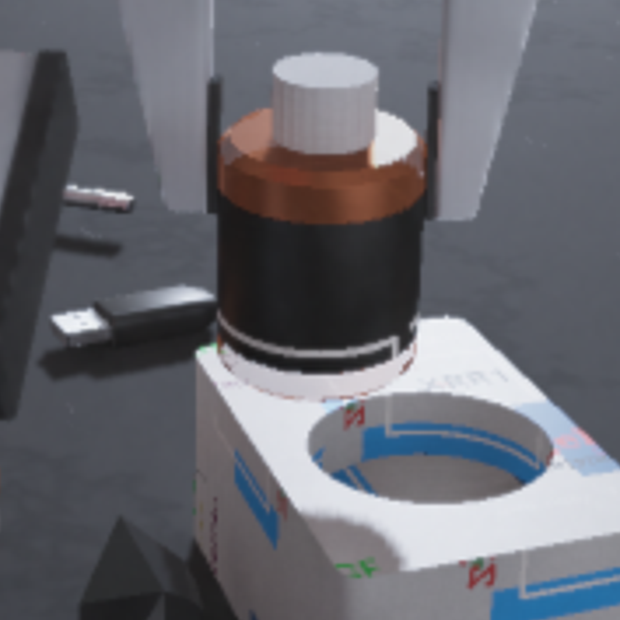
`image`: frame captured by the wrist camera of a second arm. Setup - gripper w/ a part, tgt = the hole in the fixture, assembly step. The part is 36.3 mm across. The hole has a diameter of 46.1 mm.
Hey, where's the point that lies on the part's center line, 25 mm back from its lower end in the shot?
[320, 231]
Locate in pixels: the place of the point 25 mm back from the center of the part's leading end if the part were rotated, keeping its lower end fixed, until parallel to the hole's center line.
[320, 226]
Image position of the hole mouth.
[430, 444]
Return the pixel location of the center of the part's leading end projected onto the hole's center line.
[434, 358]
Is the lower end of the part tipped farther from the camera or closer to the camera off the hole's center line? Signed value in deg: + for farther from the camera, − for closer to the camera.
5.3
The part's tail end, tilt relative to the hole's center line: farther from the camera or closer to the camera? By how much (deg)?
5.3° closer
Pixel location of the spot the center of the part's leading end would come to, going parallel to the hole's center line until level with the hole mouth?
[314, 442]
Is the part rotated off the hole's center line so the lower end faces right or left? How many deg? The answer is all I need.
0.3° left
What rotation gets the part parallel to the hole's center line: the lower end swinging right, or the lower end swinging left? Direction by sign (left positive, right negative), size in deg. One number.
-0.3
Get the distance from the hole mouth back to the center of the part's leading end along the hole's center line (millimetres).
17
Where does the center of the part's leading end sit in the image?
[317, 356]
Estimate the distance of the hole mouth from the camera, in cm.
32.5 cm
